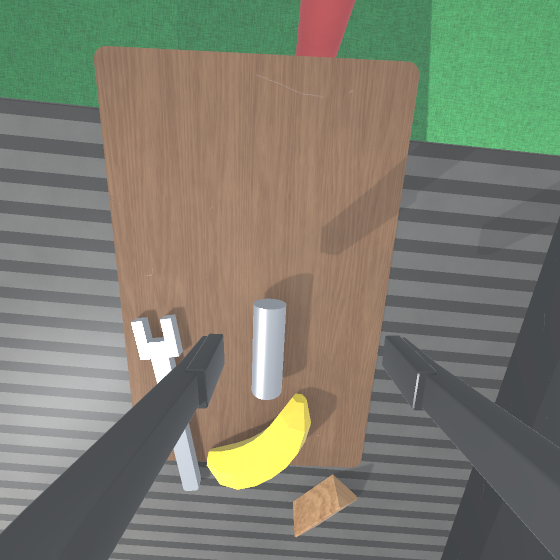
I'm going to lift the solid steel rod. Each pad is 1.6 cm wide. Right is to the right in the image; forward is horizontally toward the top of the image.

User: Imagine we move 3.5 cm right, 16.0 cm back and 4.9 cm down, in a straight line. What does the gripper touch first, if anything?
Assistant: The banana
